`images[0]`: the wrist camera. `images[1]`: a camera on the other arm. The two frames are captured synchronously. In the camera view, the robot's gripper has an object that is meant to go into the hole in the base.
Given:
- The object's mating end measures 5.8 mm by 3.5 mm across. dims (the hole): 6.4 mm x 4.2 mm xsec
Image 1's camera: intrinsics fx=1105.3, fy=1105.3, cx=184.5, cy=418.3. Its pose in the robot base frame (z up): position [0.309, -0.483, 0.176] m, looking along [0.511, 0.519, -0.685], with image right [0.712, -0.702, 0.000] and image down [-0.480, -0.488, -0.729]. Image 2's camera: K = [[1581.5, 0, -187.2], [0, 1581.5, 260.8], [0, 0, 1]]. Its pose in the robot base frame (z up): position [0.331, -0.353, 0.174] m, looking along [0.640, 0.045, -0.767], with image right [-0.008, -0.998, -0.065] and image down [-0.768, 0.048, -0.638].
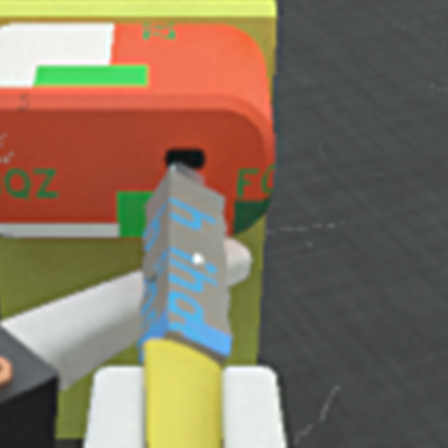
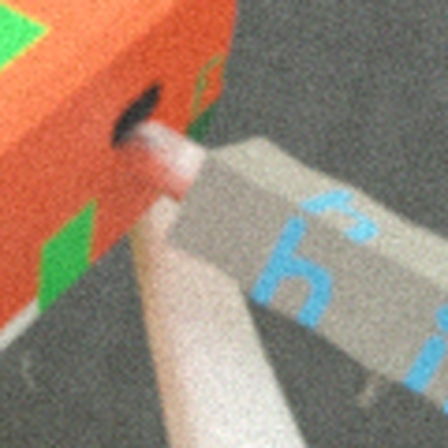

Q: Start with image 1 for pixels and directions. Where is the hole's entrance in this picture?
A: (185, 159)
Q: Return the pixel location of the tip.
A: (184, 176)
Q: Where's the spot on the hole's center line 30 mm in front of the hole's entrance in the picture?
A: (185, 271)
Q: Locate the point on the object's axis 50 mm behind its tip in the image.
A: (184, 385)
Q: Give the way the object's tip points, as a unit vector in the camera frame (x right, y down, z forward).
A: [0.00, -0.68, 0.73]
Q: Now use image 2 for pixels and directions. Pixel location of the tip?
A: (133, 143)
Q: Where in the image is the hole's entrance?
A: (136, 114)
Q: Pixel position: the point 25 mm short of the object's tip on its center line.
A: (423, 310)
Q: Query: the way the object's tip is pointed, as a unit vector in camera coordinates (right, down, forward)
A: [-0.72, -0.51, 0.48]
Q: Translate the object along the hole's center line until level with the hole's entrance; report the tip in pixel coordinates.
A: (132, 142)
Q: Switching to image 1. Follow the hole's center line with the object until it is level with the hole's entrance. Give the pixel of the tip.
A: (184, 176)
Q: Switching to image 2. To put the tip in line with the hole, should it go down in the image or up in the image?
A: up
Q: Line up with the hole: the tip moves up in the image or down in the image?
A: up
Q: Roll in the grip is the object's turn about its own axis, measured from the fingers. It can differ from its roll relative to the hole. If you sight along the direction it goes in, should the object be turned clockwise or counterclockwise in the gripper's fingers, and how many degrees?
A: Counterclockwise, 31 degrees
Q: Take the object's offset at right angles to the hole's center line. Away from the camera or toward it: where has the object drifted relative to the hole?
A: Away from it
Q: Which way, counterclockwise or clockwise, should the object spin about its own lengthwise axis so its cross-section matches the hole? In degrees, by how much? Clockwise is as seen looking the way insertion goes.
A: counterclockwise, 31°
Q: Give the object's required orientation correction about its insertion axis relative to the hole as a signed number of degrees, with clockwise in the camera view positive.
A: -31°
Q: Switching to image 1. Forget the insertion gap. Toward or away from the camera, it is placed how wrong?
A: Too far away from the camera
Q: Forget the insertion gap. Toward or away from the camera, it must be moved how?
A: Toward the camera
